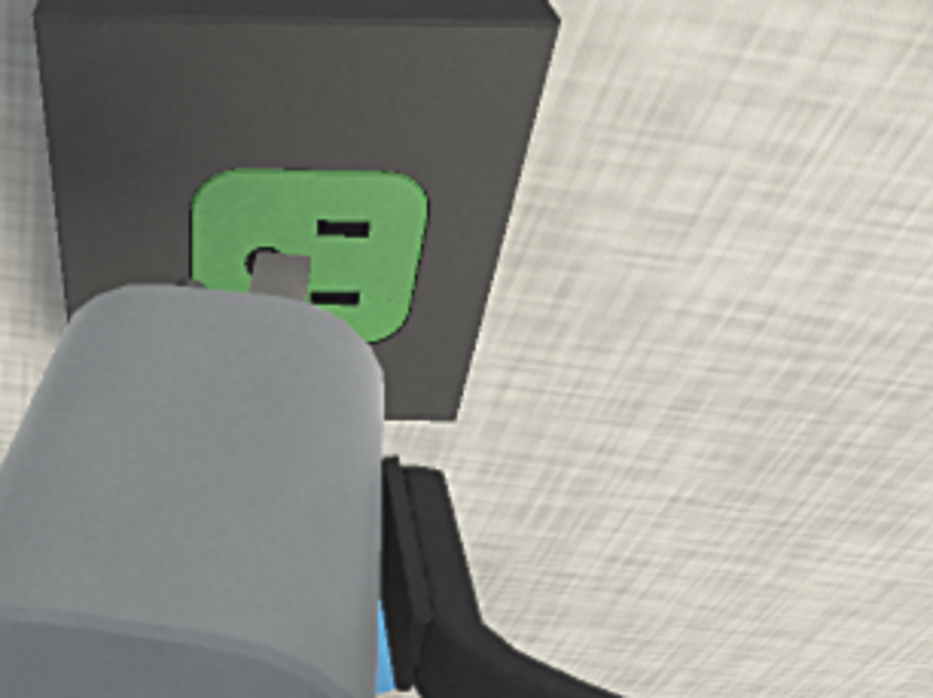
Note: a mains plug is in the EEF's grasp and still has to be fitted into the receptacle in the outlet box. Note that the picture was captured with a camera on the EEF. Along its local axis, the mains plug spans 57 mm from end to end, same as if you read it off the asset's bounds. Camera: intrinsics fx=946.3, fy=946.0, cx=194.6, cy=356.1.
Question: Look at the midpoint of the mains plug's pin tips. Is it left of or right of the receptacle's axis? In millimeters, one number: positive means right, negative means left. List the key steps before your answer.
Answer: Leading end at (239, 297), receptacle at (304, 263)
Gap along the axis ≈ 24.3 mm
Pushed straight in, it lands at (237, 190)
Its miss has a component of 62.1 px left
Scale that way ≈ 6.95 px/mm
Offset = 62.1 / 6.95 = 8.9 mm
Answer: -8.9
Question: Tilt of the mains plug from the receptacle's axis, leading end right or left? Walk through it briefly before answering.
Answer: Leading end at (239, 297)
50 mm back along its center line: (155, 649)
If it were straight, that would be at (243, 675)
The difference has a component of 84.6 px left
At about 12.27 px/mm, that's 84.6 / 12.27 = 6.9 mm
Its back end leans asin(6.9 / 50) = 8° that way, so its leading end points right
Answer: Right
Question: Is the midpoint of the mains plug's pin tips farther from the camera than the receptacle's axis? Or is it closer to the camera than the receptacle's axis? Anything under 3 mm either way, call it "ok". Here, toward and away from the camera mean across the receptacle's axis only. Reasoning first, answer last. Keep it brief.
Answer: Leading end at (239, 297), receptacle at (304, 263)
Gap along the axis ≈ 24.3 mm
Pushed straight in, it lands at (237, 190)
Its miss has a component of 77.5 px closer to the camera
Scale that way ≈ 5.78 px/mm
Offset = 77.5 / 5.78 = 13.4 mm
Answer: Closer
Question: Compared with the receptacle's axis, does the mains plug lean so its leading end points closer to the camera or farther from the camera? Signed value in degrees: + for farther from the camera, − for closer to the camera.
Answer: 4
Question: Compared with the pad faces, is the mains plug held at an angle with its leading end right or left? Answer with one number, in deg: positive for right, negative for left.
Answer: 9
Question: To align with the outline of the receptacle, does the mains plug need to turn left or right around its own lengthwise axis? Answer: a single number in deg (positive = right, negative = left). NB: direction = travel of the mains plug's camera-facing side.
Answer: 0
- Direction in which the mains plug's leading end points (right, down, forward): [0.17, -0.62, 0.77]
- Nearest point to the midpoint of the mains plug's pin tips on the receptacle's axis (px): (315, 374)
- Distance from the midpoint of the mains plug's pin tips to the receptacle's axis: 16.1 mm
